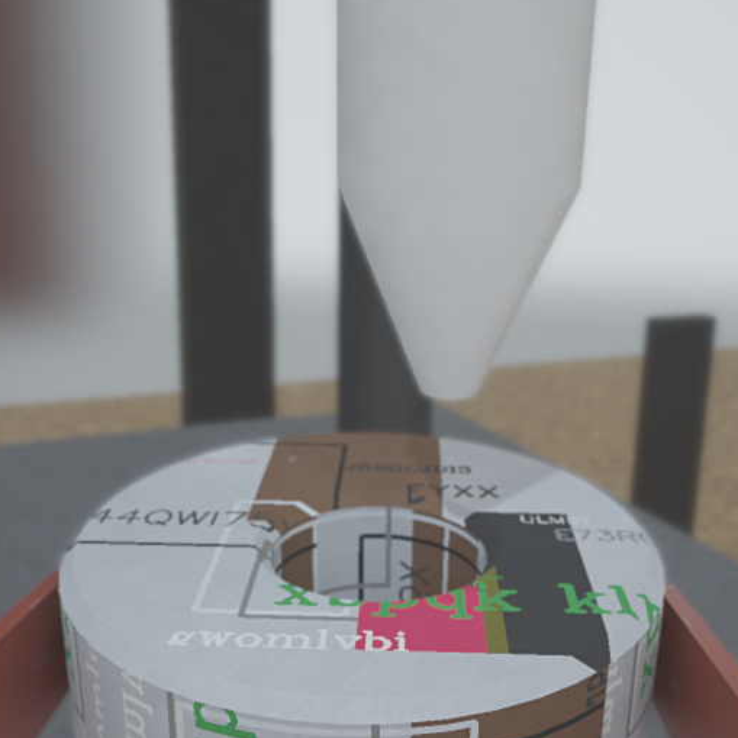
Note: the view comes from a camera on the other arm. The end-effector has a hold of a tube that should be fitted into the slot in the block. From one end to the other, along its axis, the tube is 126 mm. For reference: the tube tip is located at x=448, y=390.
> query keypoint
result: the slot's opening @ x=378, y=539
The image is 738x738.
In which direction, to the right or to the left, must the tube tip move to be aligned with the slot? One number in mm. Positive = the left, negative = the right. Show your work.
Tip at x=448, y=390, slot at x=378, y=539
Gap along the axis ≈ 25.5 mm
Pushed straight in, it lands at x=442, y=578
Its miss has a component of 64.8 px to the right
Scale that way ≈ 7.42 px/mm
Offset = 64.8 / 7.42 = 8.7 mm
=> 8.7

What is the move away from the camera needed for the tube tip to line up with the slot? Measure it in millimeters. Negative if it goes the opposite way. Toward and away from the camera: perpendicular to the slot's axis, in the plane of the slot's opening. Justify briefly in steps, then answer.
Tip at x=448, y=390, slot at x=378, y=539
Gap along the axis ≈ 25.5 mm
Pushed straight in, it lands at x=442, y=578
Its miss has a component of 37.4 px nearer to the camera
Scale that way ≈ 3.46 px/mm
Offset = 37.4 / 3.46 = 10.8 mm
=> 10.8
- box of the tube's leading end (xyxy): [420, 382, 477, 399]
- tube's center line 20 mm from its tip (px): x=455, y=224
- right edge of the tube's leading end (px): x=477, y=391
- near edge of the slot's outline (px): x=373, y=593
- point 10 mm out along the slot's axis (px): x=378, y=473
